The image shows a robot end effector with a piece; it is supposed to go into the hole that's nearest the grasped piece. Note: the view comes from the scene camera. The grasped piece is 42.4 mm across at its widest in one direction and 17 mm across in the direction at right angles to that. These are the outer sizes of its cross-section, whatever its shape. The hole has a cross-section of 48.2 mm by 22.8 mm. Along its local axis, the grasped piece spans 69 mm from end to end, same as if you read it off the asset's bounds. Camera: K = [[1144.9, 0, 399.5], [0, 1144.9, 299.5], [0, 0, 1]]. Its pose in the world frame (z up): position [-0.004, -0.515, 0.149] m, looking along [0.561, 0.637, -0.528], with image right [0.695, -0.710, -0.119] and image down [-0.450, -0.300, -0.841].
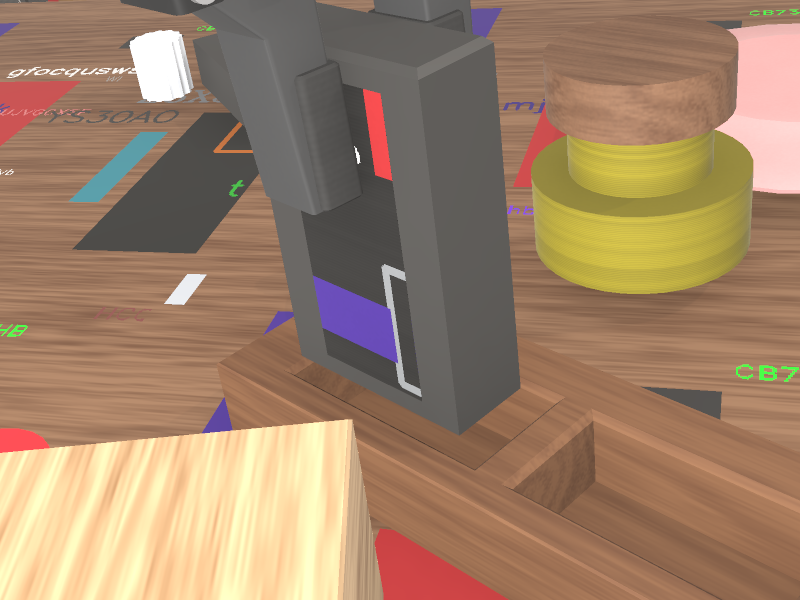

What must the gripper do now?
It's lined up and straight, so slide it straight in.
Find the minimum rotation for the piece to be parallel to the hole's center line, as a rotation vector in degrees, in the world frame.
[0, 0, 0]
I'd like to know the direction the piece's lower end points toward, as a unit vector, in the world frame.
[0.00, 0.00, -1.00]
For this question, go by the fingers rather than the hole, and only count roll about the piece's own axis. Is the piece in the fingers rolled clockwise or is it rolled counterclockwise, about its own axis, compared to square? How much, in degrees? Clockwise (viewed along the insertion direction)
Counterclockwise, 5°
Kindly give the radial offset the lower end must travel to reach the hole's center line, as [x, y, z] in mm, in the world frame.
[0.7, -2.2, 0.0]
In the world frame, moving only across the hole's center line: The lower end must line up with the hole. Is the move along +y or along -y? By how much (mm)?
-y, 2.2 mm
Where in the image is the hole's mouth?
[419, 383]
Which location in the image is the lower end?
[407, 376]
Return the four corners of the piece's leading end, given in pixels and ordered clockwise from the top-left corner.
[311, 359], [363, 326], [511, 394], [459, 434]
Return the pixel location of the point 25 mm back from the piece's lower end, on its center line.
[392, 265]
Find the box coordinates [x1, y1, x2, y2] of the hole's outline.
[293, 317, 555, 463]
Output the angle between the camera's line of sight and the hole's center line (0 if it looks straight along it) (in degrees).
54°
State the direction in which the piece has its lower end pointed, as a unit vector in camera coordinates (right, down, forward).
[0.12, 0.84, 0.53]
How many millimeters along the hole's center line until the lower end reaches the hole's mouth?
1.1 mm
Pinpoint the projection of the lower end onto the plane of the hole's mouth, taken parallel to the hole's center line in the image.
[408, 381]
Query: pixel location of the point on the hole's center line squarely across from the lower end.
[418, 378]
